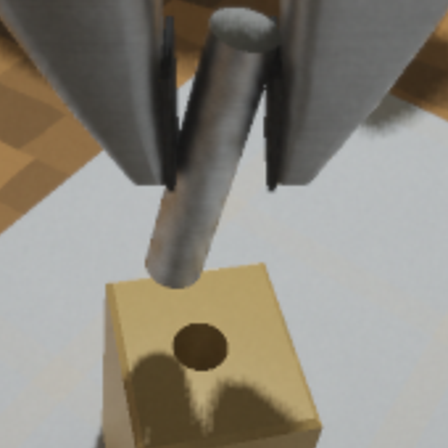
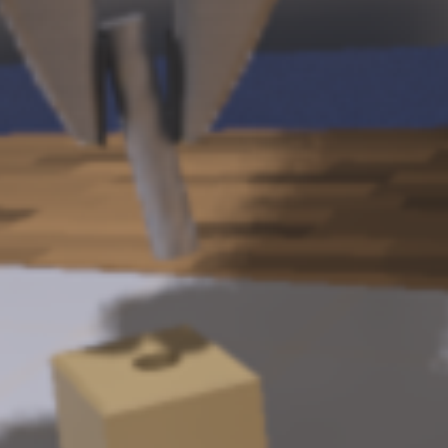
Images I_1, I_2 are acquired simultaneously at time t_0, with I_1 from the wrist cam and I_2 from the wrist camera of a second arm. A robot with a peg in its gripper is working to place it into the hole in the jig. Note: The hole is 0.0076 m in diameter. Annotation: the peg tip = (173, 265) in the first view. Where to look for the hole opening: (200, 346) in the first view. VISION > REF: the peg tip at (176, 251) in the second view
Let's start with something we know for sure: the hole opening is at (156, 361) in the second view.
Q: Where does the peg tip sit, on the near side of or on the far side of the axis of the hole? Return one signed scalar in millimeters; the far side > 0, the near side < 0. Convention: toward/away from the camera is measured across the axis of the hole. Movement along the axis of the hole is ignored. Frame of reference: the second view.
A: +0.3

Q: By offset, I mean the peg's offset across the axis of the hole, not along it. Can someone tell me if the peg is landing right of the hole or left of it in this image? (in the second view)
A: It's landing right of it.

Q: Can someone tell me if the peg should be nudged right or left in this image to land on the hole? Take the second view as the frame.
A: It should be nudged left.

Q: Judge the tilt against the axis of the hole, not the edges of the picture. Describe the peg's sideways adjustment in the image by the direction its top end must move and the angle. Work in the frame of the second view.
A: Right, 7°

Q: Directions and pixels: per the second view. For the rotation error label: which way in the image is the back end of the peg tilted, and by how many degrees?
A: Left, 7°

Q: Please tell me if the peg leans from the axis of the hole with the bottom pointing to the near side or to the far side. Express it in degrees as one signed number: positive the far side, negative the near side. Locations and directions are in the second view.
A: +1
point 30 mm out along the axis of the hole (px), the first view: (224, 193)
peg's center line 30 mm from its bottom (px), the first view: (231, 76)
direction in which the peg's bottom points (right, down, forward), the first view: [-0.23, 0.72, 0.65]
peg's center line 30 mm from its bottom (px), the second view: (129, 58)
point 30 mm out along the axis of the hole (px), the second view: (134, 169)
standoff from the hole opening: 16.7 mm
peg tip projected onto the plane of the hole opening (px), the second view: (188, 357)
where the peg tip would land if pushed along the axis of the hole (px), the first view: (165, 343)
